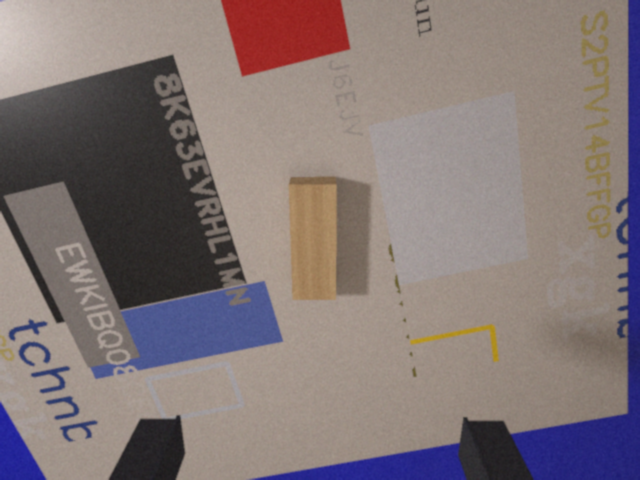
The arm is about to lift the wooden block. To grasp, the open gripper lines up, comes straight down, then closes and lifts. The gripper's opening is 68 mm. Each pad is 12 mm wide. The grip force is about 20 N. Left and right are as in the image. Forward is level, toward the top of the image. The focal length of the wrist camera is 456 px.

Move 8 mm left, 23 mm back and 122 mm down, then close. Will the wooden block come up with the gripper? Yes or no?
Yes

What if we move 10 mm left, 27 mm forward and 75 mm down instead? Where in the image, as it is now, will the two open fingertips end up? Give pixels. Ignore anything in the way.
(207, 231) and (386, 231)

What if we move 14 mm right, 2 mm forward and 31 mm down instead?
(258, 355) and (479, 356)

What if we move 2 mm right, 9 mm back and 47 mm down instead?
(231, 352) and (425, 353)

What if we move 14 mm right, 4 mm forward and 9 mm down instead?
(243, 396) and (503, 397)
